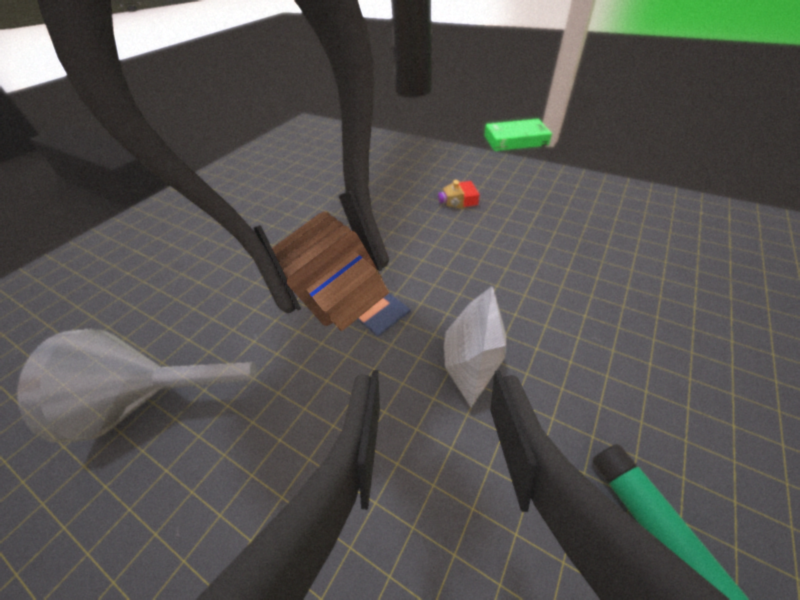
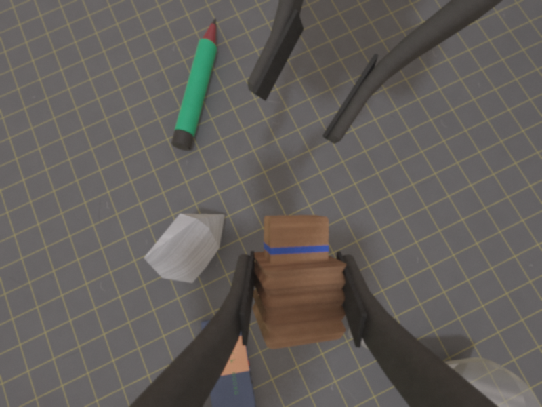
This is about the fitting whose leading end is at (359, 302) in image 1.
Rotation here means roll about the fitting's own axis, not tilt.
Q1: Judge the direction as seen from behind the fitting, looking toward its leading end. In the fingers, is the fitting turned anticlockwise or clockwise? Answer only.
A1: Clockwise
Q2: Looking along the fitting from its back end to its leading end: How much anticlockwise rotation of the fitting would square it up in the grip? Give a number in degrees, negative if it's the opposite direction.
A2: 15
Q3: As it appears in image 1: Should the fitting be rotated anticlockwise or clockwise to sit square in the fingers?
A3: Clockwise
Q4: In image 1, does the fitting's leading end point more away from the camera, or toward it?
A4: Toward
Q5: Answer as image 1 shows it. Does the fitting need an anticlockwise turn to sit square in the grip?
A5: No
